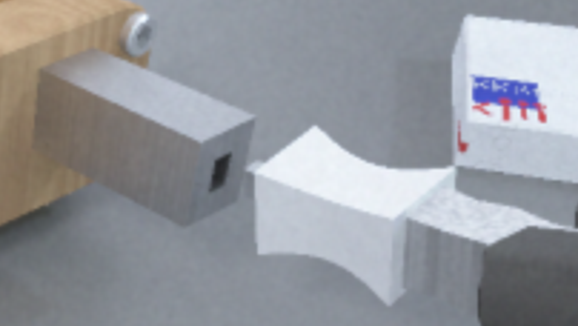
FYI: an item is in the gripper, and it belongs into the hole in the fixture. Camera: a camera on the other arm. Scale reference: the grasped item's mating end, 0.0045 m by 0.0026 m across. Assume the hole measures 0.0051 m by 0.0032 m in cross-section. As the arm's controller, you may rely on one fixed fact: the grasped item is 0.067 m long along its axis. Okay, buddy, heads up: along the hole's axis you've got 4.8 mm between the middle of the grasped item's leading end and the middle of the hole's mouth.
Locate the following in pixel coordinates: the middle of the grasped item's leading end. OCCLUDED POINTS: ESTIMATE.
[250, 178]

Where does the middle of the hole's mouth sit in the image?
[220, 172]

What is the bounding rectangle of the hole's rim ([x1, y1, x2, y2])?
[209, 153, 230, 192]

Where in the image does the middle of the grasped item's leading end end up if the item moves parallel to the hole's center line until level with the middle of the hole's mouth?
[222, 165]

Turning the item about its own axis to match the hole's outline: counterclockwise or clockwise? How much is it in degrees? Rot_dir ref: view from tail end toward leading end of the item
Can't tell exactly from this view: probably between 17 deg clockwise and 23 deg counterclockwise. I'd look again from closer, or from another side.

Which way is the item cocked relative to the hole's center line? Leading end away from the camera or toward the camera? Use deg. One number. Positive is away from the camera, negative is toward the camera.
+4

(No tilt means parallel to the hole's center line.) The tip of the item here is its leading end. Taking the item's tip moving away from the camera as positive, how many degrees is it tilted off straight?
4°

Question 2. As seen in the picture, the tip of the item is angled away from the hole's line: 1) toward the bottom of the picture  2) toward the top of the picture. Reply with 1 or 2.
1

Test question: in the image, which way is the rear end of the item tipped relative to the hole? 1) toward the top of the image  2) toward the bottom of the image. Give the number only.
1

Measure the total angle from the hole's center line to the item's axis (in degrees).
6
